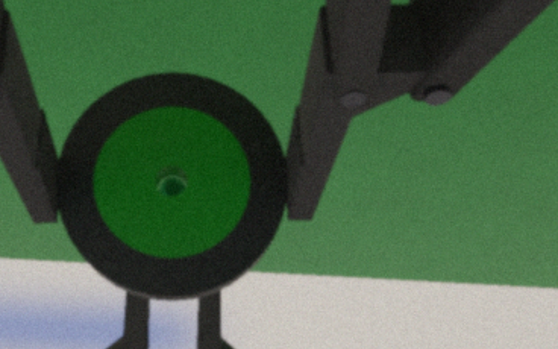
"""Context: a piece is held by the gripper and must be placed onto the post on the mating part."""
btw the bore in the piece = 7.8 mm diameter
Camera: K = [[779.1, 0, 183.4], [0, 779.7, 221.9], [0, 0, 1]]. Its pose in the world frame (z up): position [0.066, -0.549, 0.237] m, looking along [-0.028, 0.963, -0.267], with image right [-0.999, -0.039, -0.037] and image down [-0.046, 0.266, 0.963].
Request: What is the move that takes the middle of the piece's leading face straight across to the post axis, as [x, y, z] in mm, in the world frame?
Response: [0.1, -0.1, -1.3]
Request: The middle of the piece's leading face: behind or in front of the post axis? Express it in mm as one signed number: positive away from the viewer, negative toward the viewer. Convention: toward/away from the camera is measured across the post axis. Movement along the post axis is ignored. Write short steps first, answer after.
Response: Leading end at (172, 190), post at (172, 188)
Gap along the axis ≈ 2.7 mm
Pushed straight on, it lands at (173, 193)
Its miss has a component of 5.0 px toward the viewer
Scale that way ≈ 3.78 px/mm
Offset = 5.0 / 3.78 = 1.3 mm
Answer: -1.3
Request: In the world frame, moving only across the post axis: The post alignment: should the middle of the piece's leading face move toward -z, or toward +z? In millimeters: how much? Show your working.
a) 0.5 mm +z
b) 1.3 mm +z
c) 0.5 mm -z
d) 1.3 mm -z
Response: Move to the right ≈ 0.0 mm, along [-0.99, -0.05, -0.13]
Move away from the viewer ≈ 1.3 mm, along [0.13, -0.04, -0.99]
z: 0.0 × -0.13 + 1.3 × -0.99 = -1.3 mm
Answer: d
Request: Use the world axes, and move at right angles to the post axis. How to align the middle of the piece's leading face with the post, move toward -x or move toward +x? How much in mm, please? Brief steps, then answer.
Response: Move to the right ≈ 0.0 mm, along [-0.99, -0.05, -0.13]
Move away from the viewer ≈ 1.3 mm, along [0.13, -0.04, -0.99]
x: 0.0 × -0.99 + 1.3 × 0.13 = 0.2 mm
Answer: 0.2 mm +x
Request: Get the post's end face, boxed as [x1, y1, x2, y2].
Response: [164, 180, 180, 196]
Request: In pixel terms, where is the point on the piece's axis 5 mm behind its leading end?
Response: (172, 185)
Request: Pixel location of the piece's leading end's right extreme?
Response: (282, 180)
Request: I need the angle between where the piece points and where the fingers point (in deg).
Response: 14
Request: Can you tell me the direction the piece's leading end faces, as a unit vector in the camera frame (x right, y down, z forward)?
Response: [0.01, 0.22, 0.97]
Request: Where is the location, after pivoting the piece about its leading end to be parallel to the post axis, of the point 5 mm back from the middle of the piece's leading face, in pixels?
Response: (172, 185)
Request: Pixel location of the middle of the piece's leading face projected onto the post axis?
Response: (172, 185)
